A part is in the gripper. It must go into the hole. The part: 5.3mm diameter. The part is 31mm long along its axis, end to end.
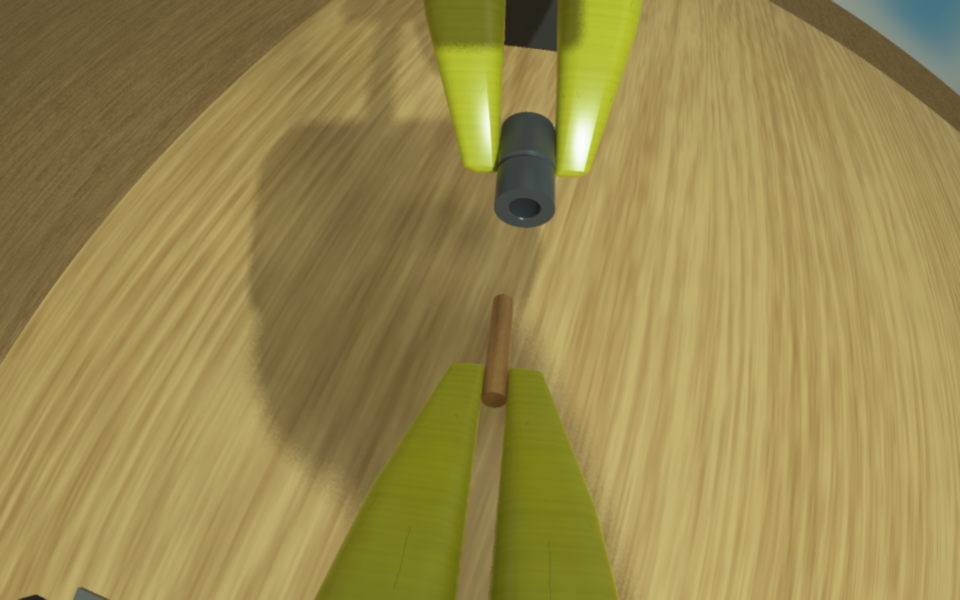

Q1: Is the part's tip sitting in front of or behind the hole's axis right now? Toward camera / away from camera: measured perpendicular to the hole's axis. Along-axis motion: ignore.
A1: behind
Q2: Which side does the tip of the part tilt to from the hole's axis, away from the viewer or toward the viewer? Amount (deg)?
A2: 19° away
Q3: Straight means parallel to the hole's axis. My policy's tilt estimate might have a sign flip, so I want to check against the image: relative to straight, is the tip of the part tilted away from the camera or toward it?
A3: The tip is tilted away from the camera.
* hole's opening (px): (524, 209)
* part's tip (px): (503, 302)
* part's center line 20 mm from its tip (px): (497, 362)
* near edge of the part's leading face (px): (503, 294)
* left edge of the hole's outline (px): (508, 208)
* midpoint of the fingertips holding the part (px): (496, 371)
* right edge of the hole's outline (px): (540, 210)
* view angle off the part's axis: 41°
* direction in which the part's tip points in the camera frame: [0.10, -0.66, 0.75]
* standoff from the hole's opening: 1.4 mm
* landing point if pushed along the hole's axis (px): (503, 297)
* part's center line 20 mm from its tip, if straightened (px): (497, 377)
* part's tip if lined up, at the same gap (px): (524, 214)
